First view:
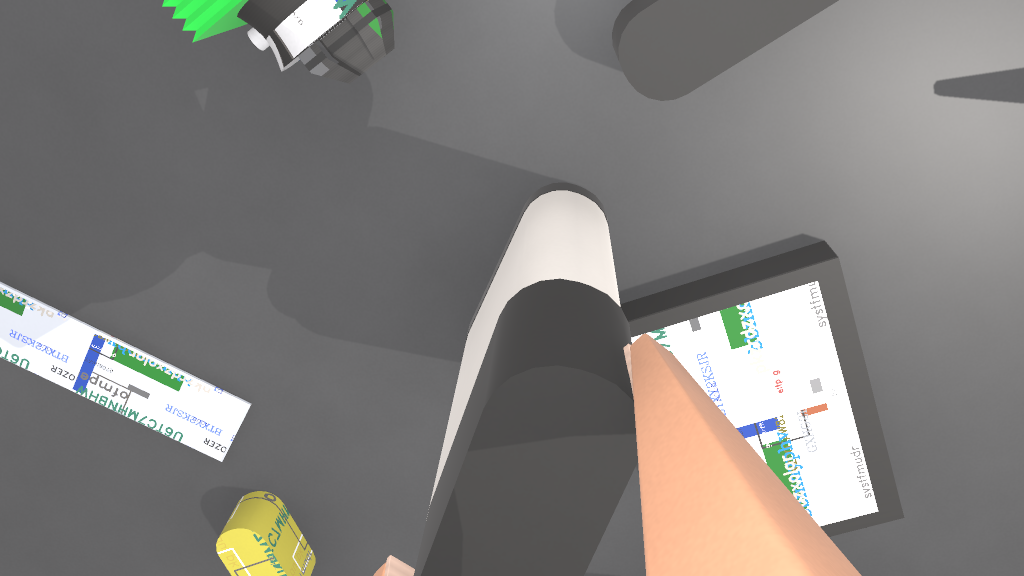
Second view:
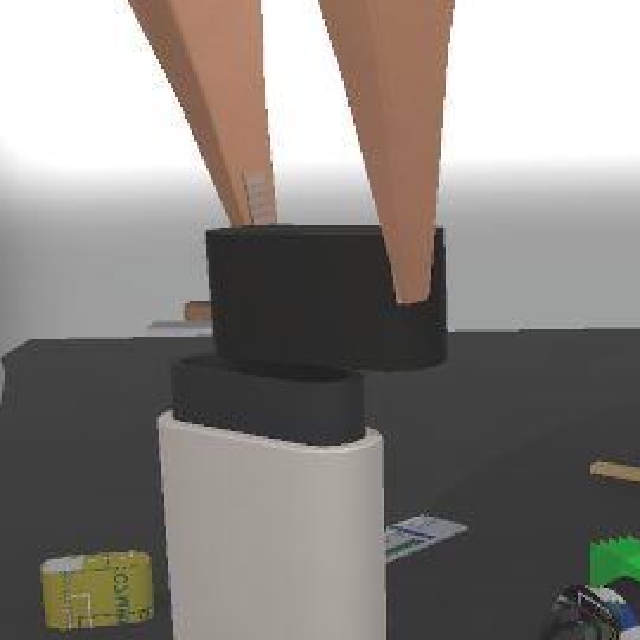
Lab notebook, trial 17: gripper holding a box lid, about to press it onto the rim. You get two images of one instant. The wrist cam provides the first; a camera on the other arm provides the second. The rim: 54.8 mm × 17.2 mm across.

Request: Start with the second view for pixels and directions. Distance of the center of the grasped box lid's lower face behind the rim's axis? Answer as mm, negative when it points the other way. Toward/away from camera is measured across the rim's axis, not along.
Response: -5.5
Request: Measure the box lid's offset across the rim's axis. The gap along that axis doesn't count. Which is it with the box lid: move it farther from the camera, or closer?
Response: Move it farther from the camera, 5.5 mm.
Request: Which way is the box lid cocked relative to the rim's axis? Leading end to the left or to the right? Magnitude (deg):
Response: right, 1 degree
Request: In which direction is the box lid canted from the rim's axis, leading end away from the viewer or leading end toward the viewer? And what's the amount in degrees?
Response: toward, 1 degree
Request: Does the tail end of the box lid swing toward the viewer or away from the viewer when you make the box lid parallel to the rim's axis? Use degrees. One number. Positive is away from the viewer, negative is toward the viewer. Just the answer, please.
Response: -1
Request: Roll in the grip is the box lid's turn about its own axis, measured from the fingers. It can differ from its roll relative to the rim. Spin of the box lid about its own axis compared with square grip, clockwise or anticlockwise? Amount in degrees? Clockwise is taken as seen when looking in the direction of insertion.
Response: anticlockwise, 23 degrees
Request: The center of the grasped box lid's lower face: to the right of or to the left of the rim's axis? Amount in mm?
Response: right, 15.0 mm
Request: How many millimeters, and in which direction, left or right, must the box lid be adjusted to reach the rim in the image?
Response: 15.0 mm, left
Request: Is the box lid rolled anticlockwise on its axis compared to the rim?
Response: yes
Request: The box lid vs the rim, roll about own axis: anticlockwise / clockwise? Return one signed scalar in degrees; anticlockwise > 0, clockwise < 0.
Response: 5
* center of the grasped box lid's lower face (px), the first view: [524, 434]
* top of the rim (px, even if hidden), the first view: [520, 501]
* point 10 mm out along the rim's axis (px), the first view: [518, 536]
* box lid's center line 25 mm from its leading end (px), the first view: [515, 528]
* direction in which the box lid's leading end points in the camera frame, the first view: [0.06, -0.40, 0.92]
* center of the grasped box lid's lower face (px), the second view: [327, 356]
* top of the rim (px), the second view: [262, 367]
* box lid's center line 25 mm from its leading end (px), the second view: [321, 246]
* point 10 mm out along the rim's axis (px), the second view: [260, 325]
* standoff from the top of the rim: 3.1 mm
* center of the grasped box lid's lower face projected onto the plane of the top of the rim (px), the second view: [327, 370]
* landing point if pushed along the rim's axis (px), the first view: [524, 424]
